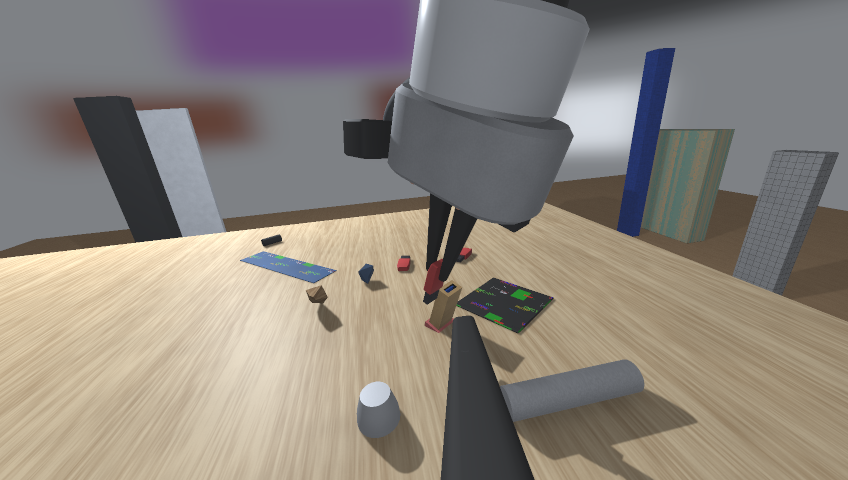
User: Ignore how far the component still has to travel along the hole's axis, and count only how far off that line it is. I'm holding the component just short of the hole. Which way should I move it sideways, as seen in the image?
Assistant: Right.

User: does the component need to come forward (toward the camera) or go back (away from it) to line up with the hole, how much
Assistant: back, 20.3 mm

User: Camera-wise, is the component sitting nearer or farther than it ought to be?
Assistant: nearer

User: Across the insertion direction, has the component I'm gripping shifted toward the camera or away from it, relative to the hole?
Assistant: It has shifted toward the camera.
